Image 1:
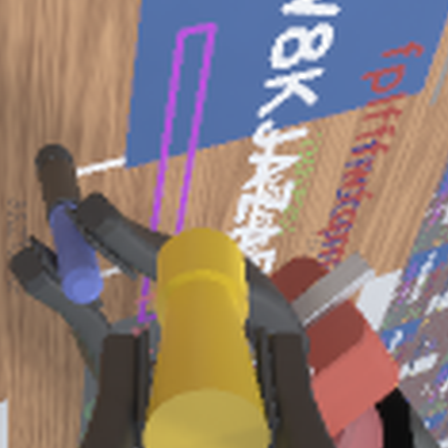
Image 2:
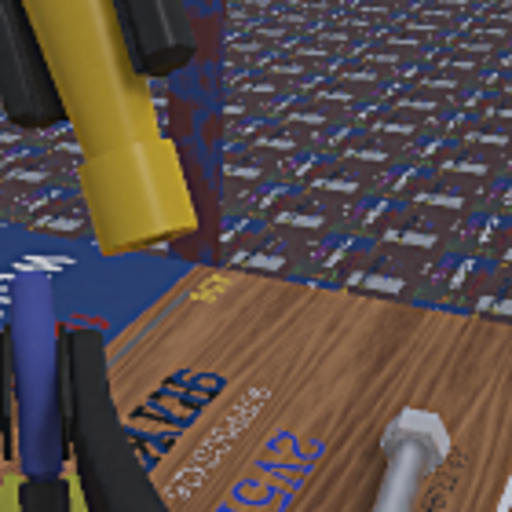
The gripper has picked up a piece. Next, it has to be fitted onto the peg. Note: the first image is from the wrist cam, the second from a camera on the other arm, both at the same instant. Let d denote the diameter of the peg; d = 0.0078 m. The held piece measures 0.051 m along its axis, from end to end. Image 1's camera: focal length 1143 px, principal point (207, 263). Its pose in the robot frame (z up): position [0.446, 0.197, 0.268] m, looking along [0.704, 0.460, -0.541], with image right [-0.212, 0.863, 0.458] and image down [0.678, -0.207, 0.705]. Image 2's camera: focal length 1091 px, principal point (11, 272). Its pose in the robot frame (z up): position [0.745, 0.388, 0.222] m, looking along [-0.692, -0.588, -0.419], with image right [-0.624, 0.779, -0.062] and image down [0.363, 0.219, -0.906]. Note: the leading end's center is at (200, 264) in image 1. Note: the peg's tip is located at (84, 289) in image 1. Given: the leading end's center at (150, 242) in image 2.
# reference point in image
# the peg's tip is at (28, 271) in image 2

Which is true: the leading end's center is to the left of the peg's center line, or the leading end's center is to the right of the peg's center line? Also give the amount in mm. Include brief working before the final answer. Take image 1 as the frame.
Leading end at (200, 264), peg at (84, 289)
Gap along the axis ≈ 2.8 mm
Pushed straight on, it lands at (197, 258)
Its miss has a component of 117.3 px right
Scale that way ≈ 5.18 px/mm
Offset = 117.3 / 5.18 = 22.6 mm
So: 22.6 mm right
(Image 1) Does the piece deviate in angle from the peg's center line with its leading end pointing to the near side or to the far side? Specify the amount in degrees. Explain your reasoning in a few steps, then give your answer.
If it were straight, the piece would be seen about 28° from end-on
It's seen about 32° from end-on
Its rear end leans 32 - 28 = 4° to the far side, so its leading end points to the near side
So: 4 degrees to the near side
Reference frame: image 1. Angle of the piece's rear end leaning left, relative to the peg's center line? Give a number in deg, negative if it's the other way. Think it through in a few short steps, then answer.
Leading end at (200, 264)
50 mm back along its center line: (206, 433)
If it were straight, that would be at (263, 400)
The difference has a component of 64.0 px left
At about 6.48 px/mm, that's 64.0 / 6.48 = 9.9 mm
Its rear end leans asin(9.9 / 50) = 11° that way, so its leading end points right
So: 11
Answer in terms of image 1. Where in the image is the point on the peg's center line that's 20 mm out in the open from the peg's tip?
(95, 338)
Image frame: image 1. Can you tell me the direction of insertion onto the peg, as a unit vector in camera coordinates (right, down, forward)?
[-0.20, -0.42, 0.89]
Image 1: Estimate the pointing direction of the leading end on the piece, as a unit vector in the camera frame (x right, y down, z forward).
[-0.02, -0.53, 0.85]
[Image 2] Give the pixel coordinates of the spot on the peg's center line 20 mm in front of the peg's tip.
(21, 160)
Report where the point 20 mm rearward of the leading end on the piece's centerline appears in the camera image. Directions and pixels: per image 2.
(117, 130)
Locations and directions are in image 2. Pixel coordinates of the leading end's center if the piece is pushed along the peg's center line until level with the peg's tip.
(151, 258)
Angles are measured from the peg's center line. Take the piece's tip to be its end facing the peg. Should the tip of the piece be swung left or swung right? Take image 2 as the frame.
It should be swung left.
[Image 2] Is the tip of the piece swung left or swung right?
It's swung right.
